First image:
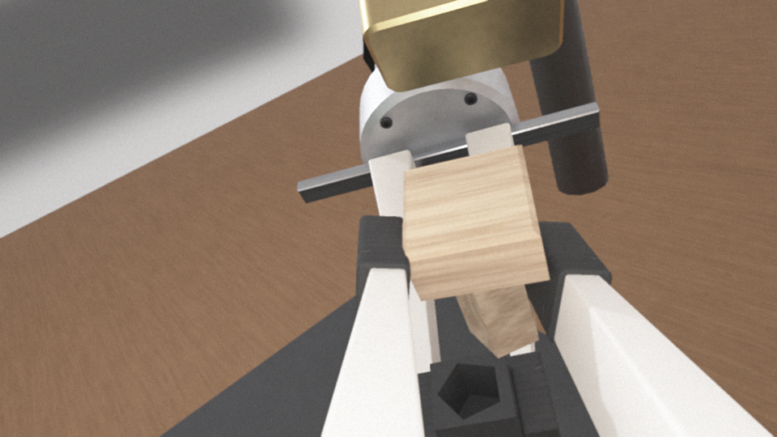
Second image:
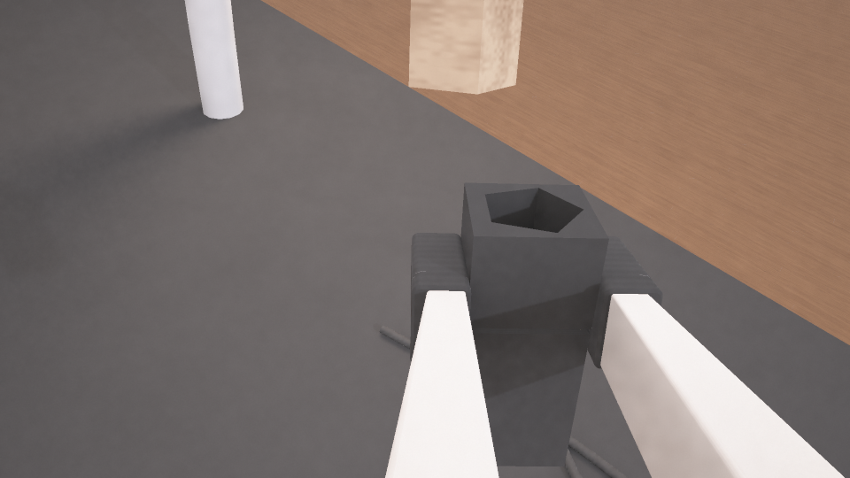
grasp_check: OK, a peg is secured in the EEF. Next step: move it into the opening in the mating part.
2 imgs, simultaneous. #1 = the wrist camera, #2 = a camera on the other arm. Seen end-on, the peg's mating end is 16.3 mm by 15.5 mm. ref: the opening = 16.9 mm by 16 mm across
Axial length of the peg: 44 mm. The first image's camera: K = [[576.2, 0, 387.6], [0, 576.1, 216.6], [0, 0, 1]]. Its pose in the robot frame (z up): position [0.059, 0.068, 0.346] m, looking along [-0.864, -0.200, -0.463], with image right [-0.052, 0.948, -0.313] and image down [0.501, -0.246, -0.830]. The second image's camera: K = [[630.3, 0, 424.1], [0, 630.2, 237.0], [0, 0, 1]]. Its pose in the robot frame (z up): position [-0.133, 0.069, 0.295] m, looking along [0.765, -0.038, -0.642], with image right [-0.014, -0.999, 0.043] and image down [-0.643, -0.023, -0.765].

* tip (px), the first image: (505, 325)
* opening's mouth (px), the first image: (470, 388)
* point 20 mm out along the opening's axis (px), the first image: (451, 344)
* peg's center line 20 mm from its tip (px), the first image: (489, 275)
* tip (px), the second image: (457, 82)
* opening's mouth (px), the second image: (531, 208)
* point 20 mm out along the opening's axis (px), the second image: (545, 89)
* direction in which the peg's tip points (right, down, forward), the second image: [-0.04, 0.91, 0.41]
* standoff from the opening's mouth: 0.0211 m
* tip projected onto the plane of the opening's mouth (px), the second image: (450, 210)
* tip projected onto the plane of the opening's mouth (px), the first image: (520, 375)
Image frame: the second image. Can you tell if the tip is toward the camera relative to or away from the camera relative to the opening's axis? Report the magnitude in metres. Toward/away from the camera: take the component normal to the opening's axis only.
0.0032 m toward
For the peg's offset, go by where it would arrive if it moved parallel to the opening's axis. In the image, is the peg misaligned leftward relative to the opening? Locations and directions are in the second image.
Yes
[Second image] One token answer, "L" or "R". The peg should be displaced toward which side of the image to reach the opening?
R
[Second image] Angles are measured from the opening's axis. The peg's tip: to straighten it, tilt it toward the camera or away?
Away, by 4.7°.
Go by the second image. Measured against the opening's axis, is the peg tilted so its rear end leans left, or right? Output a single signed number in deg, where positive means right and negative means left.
-0.3
